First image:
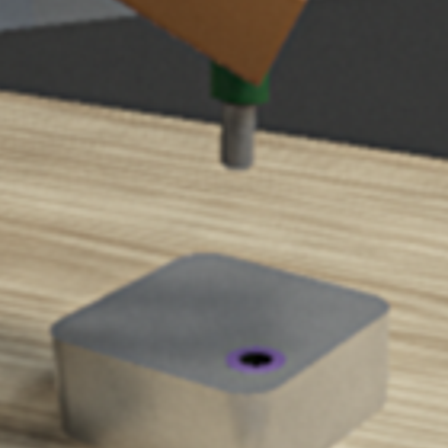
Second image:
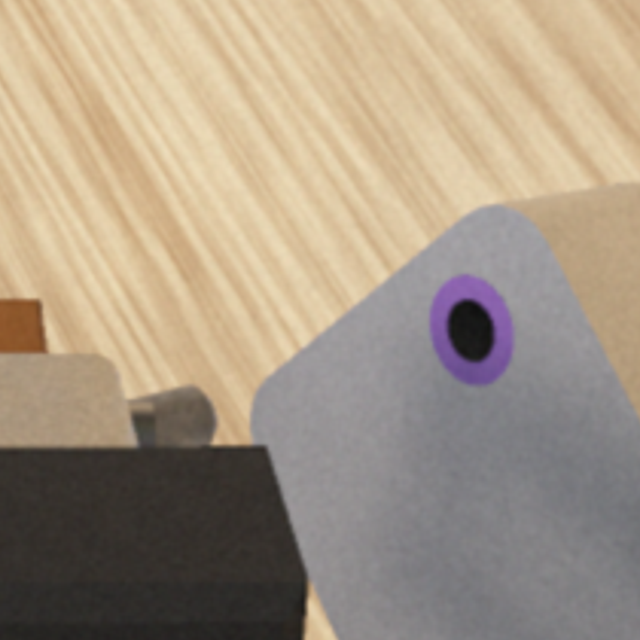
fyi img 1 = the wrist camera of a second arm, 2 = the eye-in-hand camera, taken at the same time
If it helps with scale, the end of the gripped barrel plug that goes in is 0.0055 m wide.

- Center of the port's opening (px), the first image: x=255, y=359
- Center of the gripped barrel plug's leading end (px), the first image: x=236, y=168
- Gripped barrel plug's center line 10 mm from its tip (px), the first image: x=238, y=104
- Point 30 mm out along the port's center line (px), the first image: x=250, y=190
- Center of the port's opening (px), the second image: x=471, y=330
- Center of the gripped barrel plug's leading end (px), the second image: x=204, y=414
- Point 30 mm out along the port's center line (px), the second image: x=221, y=383
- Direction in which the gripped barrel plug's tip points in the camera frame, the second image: [0.88, -0.18, 0.45]
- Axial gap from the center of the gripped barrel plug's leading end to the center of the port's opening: 33.2 mm
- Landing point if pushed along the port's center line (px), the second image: x=483, y=352
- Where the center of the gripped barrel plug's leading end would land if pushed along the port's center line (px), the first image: x=243, y=356
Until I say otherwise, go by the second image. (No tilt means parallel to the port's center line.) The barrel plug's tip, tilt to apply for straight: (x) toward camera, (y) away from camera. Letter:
y
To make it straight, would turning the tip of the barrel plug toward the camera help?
No
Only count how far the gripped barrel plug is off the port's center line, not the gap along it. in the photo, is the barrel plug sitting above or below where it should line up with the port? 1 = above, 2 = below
2
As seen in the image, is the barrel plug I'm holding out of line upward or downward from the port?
downward
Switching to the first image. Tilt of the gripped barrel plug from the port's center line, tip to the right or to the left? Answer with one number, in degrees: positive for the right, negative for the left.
-4
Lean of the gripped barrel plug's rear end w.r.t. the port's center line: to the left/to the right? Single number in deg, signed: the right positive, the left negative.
4
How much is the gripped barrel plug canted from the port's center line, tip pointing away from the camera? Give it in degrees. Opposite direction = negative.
-5
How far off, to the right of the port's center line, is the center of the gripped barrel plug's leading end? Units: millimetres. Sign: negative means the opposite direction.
-2.1
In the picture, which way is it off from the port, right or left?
left
